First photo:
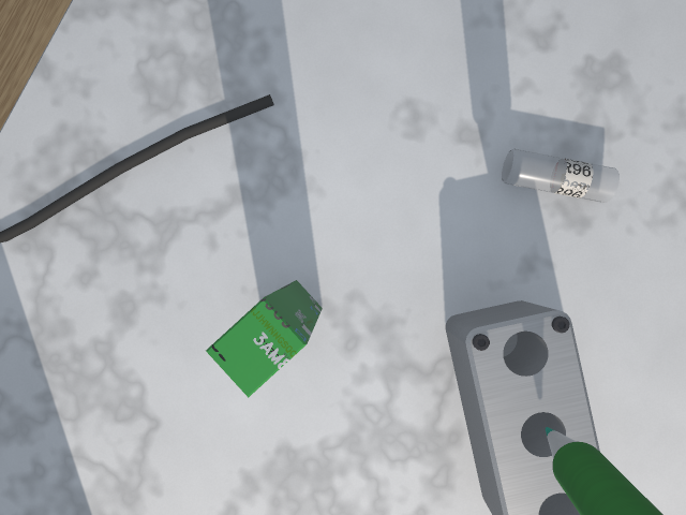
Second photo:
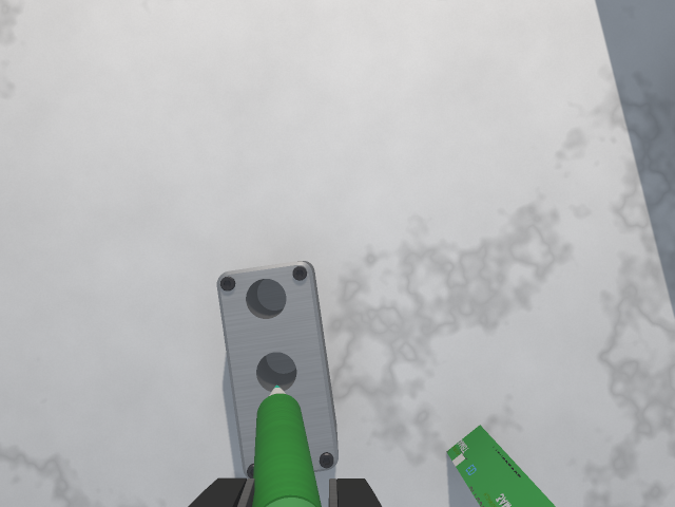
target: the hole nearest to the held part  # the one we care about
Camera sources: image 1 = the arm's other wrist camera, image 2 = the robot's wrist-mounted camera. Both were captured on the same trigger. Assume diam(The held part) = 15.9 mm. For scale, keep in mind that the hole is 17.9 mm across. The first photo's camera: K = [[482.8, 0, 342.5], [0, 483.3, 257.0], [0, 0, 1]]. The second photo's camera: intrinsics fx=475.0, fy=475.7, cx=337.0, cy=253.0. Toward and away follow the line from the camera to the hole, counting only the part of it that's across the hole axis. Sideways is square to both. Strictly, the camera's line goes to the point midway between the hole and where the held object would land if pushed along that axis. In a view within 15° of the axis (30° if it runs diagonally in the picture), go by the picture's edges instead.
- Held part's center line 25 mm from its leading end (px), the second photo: [278, 406]
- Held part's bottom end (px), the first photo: [547, 429]
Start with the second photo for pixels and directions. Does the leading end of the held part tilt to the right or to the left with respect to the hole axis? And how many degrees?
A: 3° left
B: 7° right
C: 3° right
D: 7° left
D
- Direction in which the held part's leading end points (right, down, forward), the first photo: [0.13, 0.01, 0.99]
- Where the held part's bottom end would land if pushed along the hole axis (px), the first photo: [540, 423]
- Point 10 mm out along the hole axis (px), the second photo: [274, 378]
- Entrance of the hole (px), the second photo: [276, 372]
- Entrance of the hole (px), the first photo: [543, 434]
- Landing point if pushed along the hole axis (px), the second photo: [278, 383]
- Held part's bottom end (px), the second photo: [277, 387]
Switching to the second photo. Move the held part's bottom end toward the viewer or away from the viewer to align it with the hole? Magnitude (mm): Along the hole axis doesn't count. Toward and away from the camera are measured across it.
Toward, 4.0 mm
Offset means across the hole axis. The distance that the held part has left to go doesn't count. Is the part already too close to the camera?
No
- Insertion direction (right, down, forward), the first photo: [0.01, -0.01, 1.00]
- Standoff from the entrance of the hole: 6.6 mm
